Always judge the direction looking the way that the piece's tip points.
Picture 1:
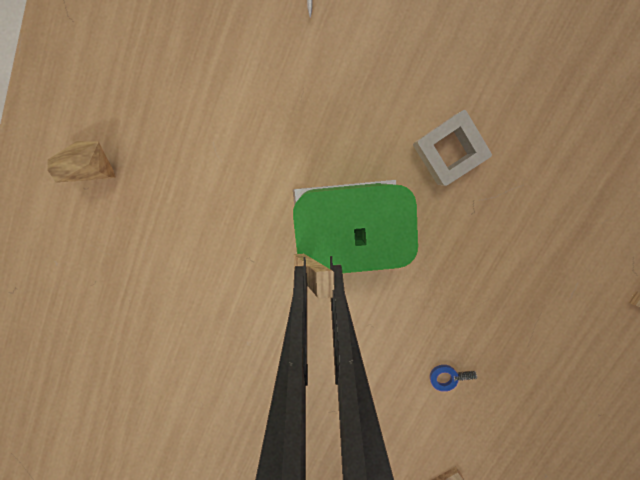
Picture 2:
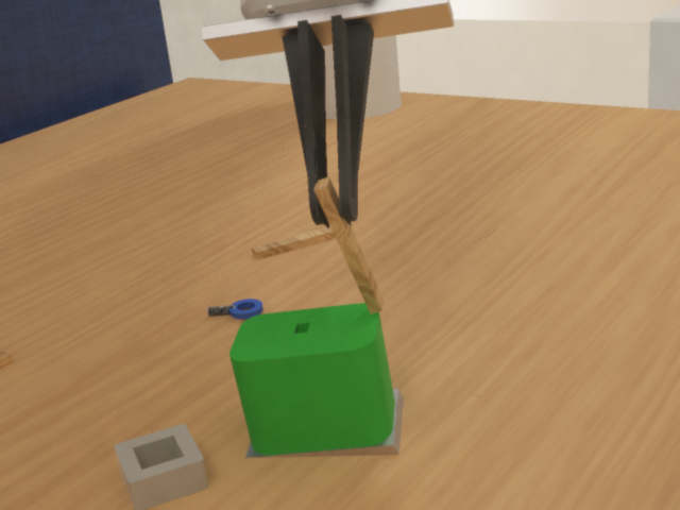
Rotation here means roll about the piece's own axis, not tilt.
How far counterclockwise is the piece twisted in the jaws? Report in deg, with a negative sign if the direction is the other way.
+1
